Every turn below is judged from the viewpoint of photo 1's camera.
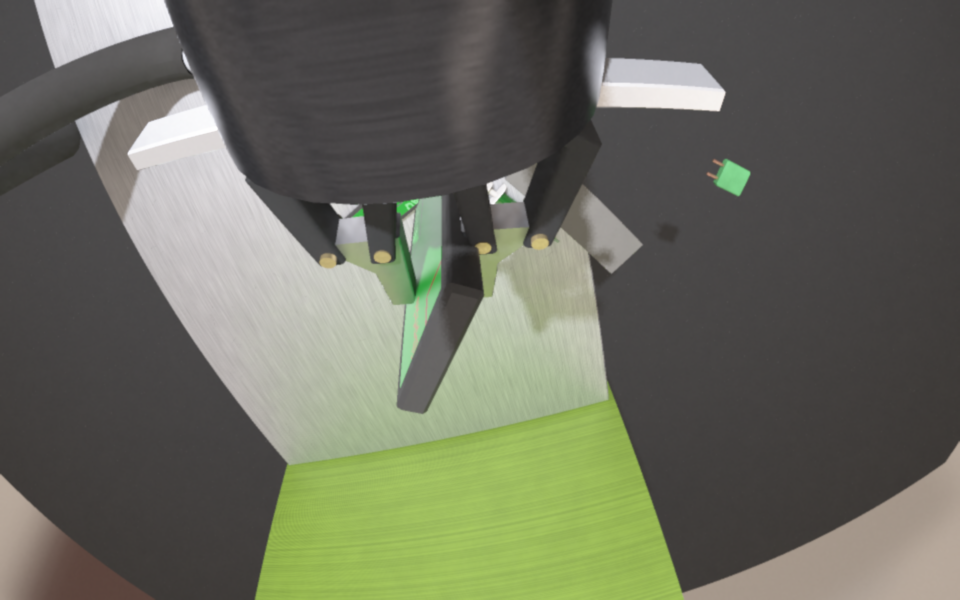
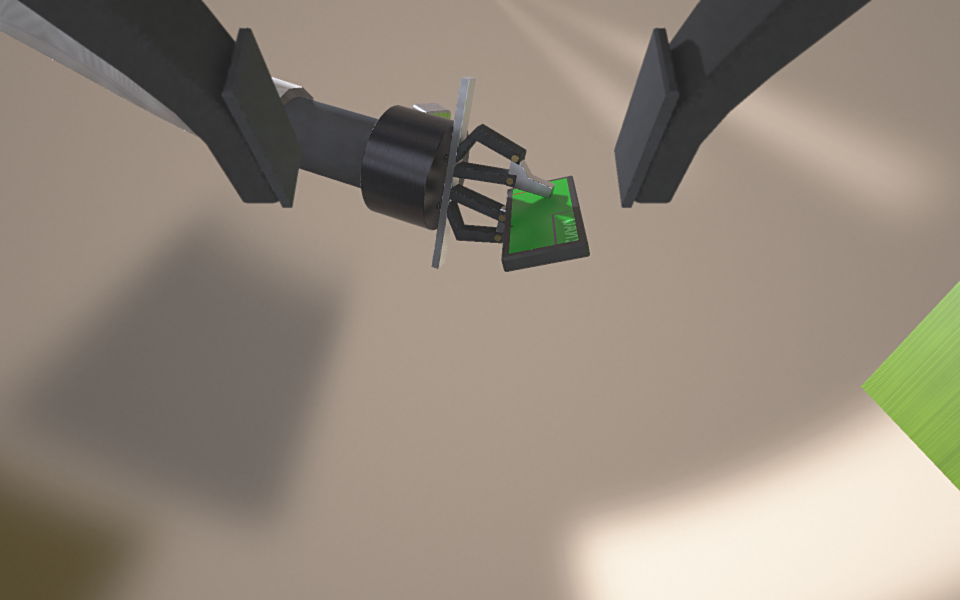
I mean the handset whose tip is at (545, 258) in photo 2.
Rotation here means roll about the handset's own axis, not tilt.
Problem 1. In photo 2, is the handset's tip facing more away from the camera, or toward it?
toward

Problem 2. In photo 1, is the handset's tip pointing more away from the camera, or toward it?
away

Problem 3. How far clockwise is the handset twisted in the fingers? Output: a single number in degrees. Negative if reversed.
24
